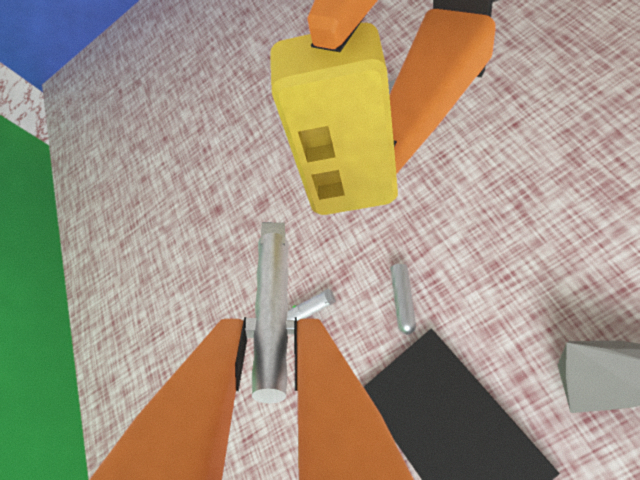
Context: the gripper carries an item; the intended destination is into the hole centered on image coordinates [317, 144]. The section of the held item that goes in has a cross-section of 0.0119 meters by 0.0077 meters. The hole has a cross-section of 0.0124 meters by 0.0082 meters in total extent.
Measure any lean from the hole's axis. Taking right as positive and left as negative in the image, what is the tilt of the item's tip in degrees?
3°
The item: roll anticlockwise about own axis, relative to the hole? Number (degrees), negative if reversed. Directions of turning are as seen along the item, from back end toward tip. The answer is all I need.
-13
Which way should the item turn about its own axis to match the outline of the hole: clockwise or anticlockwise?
anticlockwise
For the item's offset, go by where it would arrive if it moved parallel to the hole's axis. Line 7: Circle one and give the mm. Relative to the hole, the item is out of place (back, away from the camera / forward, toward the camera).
Back, away from the camera, 39.4 mm
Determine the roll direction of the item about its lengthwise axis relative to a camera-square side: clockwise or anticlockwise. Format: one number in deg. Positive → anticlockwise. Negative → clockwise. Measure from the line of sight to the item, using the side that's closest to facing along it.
3
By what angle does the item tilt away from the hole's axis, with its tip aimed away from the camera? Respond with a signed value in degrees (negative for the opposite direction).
0
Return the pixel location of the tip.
[273, 232]
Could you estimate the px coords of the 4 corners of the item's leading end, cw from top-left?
[262, 222], [284, 222], [284, 241], [263, 241]
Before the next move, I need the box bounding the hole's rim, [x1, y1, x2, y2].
[297, 125, 335, 162]
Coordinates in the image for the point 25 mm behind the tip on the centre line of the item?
[271, 298]
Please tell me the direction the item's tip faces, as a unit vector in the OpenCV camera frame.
[-0.02, -0.84, 0.54]
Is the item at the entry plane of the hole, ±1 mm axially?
yes
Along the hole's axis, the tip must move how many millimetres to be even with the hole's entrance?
0.9 mm
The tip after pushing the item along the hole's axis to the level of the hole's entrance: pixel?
[273, 229]
